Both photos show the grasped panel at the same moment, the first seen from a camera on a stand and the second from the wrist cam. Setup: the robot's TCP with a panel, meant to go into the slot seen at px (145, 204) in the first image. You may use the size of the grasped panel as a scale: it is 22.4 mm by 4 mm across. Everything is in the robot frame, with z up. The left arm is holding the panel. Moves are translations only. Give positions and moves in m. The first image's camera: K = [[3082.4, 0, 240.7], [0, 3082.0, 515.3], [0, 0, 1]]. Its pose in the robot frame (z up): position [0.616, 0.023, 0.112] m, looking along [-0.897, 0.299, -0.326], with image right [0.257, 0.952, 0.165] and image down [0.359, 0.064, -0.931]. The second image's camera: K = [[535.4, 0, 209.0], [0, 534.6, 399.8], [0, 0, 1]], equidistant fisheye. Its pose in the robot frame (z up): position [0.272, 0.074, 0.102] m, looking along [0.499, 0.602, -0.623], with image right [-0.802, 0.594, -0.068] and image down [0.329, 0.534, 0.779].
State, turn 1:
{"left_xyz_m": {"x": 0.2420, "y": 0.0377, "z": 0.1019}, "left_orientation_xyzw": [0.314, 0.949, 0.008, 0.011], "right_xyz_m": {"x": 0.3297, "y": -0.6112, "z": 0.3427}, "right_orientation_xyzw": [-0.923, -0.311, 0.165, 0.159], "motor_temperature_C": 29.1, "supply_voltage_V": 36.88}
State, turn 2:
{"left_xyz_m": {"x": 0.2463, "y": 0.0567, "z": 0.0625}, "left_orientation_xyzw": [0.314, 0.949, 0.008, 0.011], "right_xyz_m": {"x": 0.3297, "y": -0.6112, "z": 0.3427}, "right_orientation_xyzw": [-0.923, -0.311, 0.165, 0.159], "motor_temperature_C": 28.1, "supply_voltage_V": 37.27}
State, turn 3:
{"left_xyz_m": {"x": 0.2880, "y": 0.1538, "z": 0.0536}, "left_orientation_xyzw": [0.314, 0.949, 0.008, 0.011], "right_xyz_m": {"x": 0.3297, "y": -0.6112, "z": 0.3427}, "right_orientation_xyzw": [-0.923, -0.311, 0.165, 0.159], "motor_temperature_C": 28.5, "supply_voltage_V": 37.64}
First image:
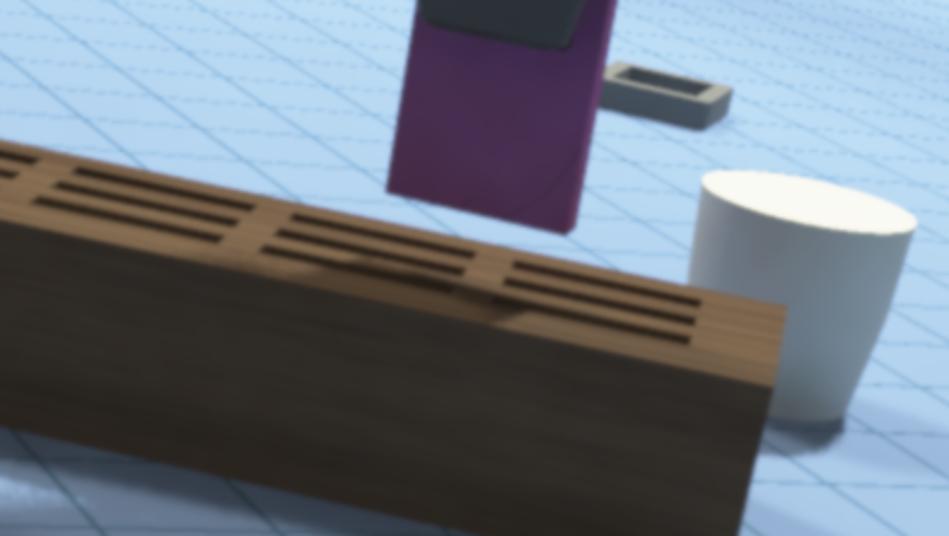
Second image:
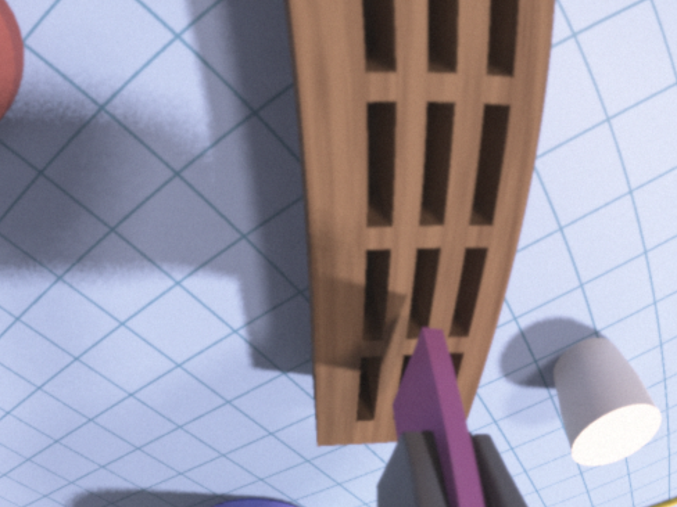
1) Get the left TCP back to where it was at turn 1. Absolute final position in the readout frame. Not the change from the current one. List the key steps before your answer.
Now at {"x": 0.2880, "y": 0.1538, "z": 0.0536}
Move by {"x": -0.0460, "y": -0.1161, "z": 0.0483}
x: 0.2880 - 0.0460 = 0.2420
y: 0.1538 - 0.1161 = 0.0377
z: 0.0536 + 0.0483 = 0.1019
So: {"x": 0.2420, "y": 0.0377, "z": 0.1019}

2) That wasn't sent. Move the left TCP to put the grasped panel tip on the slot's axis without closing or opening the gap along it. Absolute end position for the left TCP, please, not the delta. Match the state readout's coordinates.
{"x": 0.2686, "y": 0.1192, "z": 0.0536}
